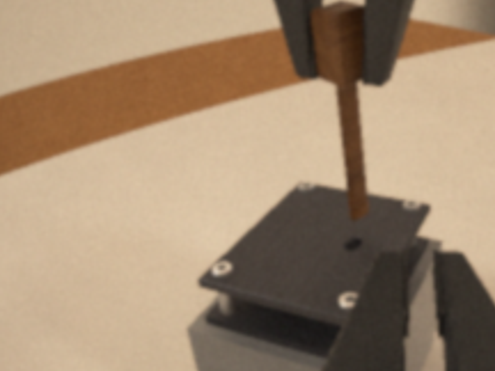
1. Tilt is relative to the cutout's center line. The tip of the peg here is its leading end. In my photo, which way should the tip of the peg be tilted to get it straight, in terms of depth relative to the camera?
Toward the camera
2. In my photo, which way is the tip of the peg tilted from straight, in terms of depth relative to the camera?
Away from the camera
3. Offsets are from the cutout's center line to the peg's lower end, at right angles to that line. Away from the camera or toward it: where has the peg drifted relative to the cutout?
Away from it
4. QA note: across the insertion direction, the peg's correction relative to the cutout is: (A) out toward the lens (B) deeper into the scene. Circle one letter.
A
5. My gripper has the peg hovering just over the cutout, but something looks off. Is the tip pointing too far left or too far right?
Too far right.
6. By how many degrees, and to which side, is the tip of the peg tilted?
4.8° to the right
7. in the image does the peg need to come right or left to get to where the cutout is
left
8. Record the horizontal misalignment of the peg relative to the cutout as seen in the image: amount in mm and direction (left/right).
2.1 mm right
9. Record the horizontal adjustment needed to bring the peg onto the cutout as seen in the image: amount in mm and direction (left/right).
2.1 mm left
